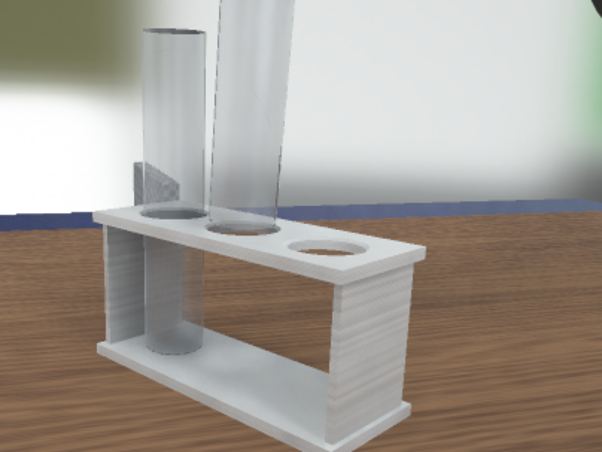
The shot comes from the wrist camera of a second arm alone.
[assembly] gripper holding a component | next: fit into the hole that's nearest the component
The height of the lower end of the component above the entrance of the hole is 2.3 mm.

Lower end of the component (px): (242, 222)
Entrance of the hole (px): (242, 227)
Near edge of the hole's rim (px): (242, 235)
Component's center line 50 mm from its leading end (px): (251, 82)
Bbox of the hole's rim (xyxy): [206, 220, 278, 235]
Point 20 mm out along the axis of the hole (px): (243, 173)
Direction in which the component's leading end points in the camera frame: [-0.07, 0.94, 0.33]
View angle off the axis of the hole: 79°
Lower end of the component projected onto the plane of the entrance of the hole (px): (242, 228)
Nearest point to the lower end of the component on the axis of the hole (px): (242, 221)
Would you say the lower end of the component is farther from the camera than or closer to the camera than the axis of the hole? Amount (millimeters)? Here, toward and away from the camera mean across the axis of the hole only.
Hard to tell from this view: somewhere between 4.0 mm closer and 8.0 mm farther. I'd look again from closer, or from another side.
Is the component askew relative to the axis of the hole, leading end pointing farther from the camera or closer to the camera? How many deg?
Farther, 5°
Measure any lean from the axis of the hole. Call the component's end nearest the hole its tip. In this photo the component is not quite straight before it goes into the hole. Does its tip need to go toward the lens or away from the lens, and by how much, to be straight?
Toward the lens, 5°
